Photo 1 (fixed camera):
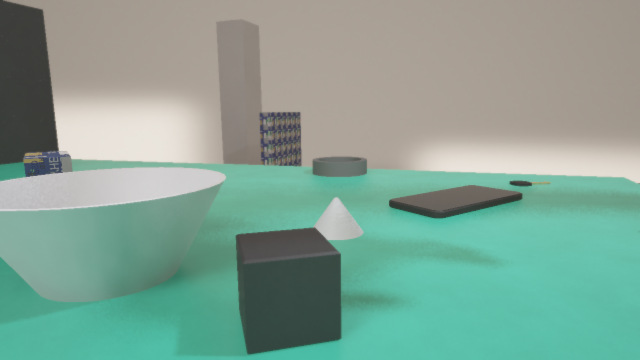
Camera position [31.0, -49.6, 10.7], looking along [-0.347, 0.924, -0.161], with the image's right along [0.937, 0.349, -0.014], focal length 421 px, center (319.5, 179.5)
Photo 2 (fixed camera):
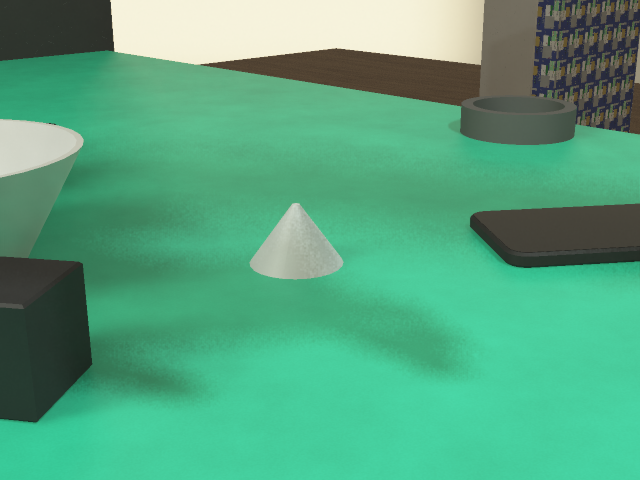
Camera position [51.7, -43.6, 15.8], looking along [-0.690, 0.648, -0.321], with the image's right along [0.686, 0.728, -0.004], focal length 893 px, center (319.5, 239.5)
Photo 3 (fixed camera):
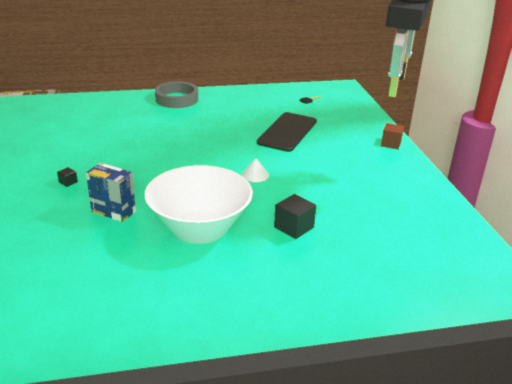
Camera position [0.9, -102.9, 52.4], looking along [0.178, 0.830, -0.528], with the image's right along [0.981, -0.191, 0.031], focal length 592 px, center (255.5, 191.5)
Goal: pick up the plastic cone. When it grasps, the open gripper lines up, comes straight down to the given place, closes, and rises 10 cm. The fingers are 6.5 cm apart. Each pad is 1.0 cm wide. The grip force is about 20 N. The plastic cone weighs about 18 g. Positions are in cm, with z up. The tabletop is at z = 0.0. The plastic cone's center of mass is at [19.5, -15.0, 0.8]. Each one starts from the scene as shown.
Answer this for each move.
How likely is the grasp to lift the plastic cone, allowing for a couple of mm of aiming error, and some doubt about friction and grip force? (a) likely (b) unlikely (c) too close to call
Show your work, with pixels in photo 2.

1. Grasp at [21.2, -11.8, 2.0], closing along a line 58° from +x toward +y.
Open fingertips: [300, 222] and [423, 215]
Their height above the table: 2.0 cm
Way in: a finger hits the plastic cone at [299, 204].
Answer: b

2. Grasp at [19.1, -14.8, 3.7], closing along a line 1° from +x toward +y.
Open fingertips: [250, 178] and [338, 202]
Their height above the table: 3.7 cm
Way in: clear.
Between the pads: nothing. They close 0.6 cm short of it.
Answer: b
